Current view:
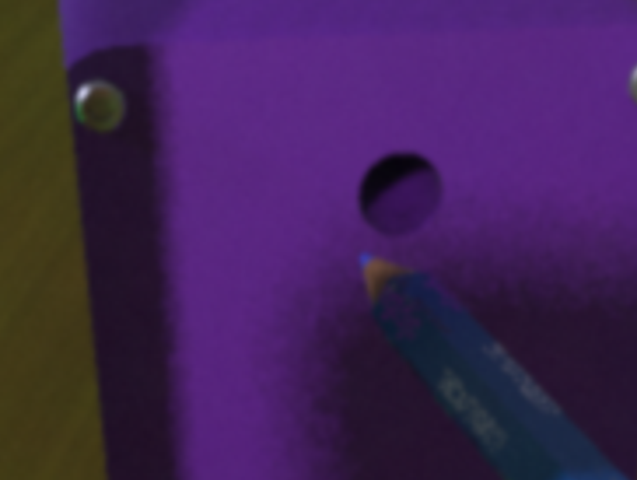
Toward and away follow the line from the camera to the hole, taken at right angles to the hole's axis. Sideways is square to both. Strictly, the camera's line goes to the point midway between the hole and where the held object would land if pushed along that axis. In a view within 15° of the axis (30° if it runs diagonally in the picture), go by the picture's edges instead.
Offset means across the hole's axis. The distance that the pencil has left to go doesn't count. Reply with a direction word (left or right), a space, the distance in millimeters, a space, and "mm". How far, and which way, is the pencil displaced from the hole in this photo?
left 5.7 mm
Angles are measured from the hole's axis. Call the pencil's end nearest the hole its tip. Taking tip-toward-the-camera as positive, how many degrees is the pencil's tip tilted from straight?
5 degrees
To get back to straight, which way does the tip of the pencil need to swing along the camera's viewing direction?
Away from the camera
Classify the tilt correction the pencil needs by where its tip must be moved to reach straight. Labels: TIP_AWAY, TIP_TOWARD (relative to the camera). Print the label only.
TIP_AWAY
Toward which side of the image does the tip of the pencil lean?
Left
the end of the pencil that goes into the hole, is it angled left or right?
left
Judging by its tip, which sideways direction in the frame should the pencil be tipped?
Right
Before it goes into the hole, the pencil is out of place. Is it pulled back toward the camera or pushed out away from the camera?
Pushed out
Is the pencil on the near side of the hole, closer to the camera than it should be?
No
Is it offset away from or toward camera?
Away
